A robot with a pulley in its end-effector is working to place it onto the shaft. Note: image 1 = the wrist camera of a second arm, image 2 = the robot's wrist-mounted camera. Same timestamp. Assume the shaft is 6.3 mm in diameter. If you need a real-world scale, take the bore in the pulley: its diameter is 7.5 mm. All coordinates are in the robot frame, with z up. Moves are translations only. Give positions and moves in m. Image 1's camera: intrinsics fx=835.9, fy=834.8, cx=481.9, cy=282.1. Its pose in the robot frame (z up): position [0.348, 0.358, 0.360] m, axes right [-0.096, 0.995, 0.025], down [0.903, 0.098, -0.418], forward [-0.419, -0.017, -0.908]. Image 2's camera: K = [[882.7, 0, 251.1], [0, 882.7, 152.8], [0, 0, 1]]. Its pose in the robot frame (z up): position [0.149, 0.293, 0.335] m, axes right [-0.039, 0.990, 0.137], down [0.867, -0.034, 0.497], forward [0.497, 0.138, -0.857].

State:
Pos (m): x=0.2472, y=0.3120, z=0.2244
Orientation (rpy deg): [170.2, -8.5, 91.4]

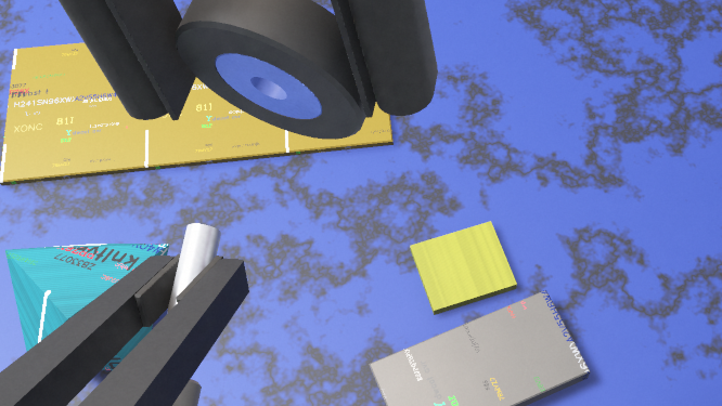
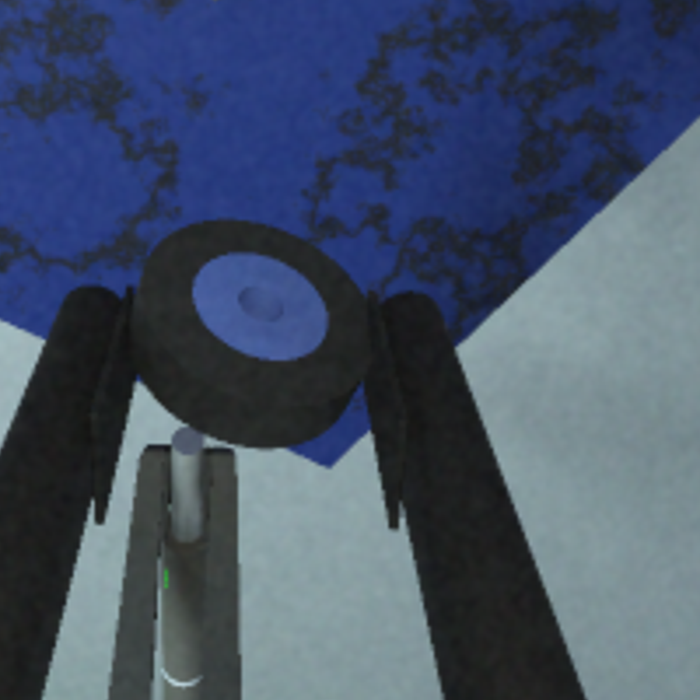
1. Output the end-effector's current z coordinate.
0.2244
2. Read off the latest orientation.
[170.2, -8.5, 91.4]
